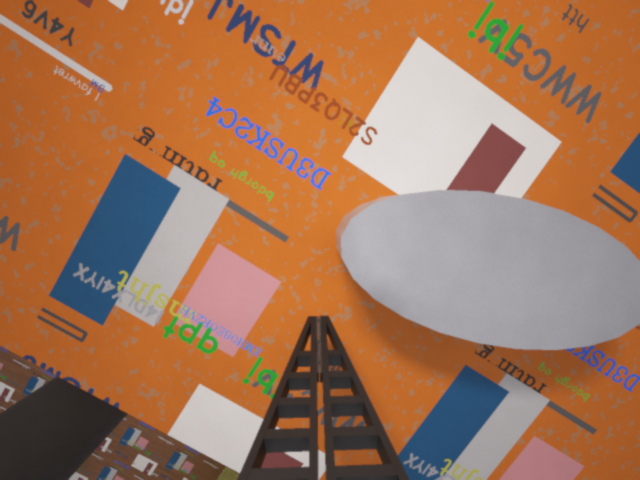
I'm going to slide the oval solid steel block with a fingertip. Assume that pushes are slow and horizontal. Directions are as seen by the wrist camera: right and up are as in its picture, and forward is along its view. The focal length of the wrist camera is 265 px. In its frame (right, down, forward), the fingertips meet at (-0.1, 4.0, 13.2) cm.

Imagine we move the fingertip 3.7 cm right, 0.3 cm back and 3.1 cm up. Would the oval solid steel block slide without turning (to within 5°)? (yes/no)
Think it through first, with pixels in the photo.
The push goes from (318, 320) to (393, 258).
In the photo, it goes mostly right.
The center of mass is at (479, 265).
The push's line passes above the center of mass.
Pushing right, above the center of mass, turns it clockwise.
Answer: no
